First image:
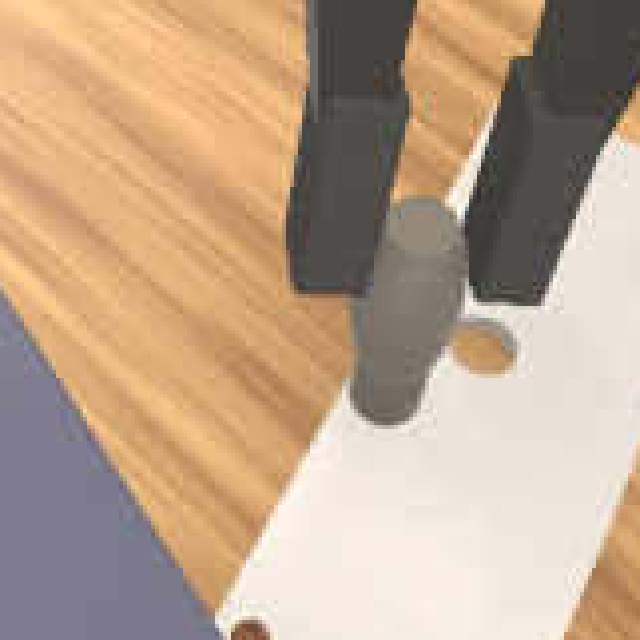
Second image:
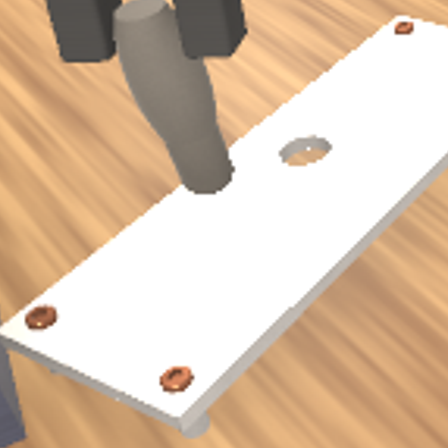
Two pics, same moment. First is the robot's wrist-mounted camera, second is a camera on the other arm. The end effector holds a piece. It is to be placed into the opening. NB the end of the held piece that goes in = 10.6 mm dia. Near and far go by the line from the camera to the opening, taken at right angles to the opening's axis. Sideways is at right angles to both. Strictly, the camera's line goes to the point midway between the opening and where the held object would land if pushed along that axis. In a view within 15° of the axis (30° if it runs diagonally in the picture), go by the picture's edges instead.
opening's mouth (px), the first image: (483, 344)
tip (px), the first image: (383, 400)
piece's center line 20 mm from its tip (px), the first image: (401, 323)
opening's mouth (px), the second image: (305, 150)
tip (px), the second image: (211, 182)
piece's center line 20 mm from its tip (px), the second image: (178, 102)
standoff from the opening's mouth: 1.1 mm
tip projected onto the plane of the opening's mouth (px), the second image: (212, 186)
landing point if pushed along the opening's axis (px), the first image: (382, 404)
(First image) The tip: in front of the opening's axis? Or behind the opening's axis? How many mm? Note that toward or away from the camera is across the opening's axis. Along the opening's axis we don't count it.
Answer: 17.3 mm in front
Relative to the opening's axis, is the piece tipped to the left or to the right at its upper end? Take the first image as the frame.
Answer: left
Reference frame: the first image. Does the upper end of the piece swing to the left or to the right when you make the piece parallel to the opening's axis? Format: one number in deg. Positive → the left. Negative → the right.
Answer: -4
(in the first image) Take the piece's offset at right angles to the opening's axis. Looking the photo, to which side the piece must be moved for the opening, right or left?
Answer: Right
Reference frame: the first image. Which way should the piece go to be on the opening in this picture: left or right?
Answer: right
